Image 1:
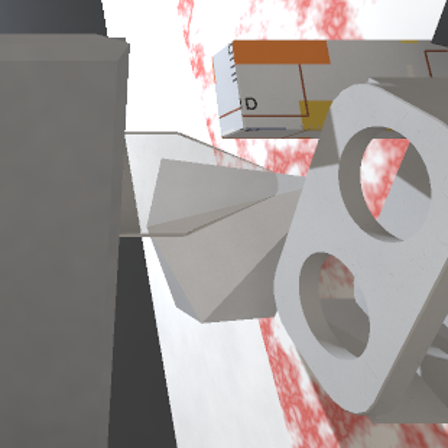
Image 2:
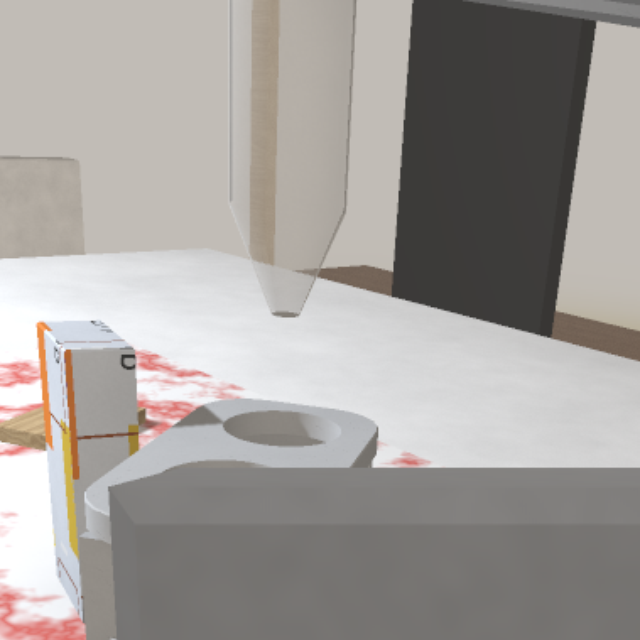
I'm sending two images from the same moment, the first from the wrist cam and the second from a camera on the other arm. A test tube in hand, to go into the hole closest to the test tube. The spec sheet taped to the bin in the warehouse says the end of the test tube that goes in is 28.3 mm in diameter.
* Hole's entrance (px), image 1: [379, 183]
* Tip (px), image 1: [270, 183]
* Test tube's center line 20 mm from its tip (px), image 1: [197, 183]
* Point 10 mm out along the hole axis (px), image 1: [342, 183]
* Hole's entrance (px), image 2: [282, 427]
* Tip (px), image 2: [285, 314]
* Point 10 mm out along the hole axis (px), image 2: [283, 390]
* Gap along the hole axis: 29.6 mm
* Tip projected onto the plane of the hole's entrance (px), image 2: [282, 427]
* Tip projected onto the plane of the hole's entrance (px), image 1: [379, 183]
